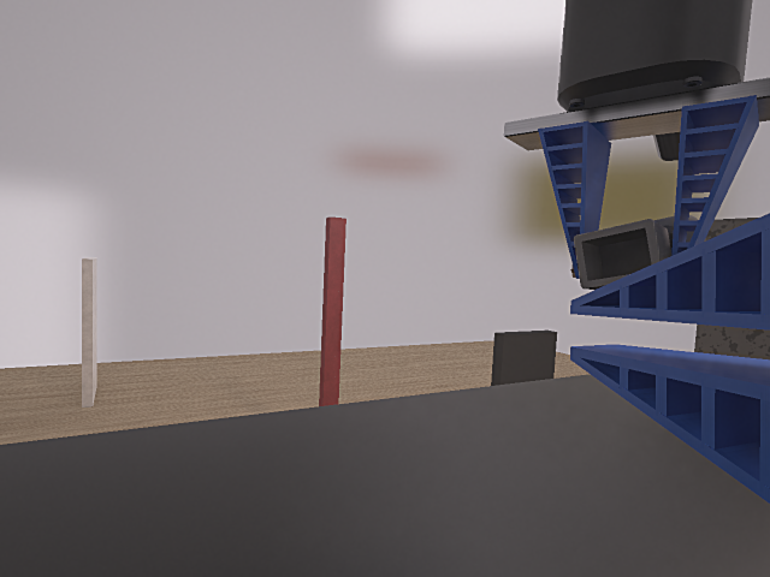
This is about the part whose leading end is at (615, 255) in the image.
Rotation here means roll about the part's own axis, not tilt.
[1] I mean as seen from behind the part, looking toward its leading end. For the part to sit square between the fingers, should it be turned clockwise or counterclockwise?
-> Counterclockwise
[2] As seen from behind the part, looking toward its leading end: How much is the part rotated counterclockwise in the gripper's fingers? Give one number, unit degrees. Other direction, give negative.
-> -13
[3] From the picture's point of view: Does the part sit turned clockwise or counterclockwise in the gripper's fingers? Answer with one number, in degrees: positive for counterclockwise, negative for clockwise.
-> 13
